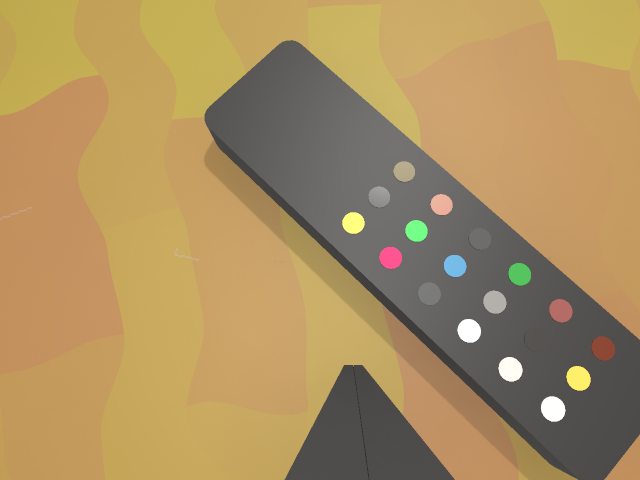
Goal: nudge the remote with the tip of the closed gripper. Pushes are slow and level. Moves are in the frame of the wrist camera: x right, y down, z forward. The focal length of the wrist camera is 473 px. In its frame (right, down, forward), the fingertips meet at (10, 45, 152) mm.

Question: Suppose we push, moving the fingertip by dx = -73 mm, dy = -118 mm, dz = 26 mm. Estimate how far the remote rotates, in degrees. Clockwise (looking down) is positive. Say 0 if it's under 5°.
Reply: 0
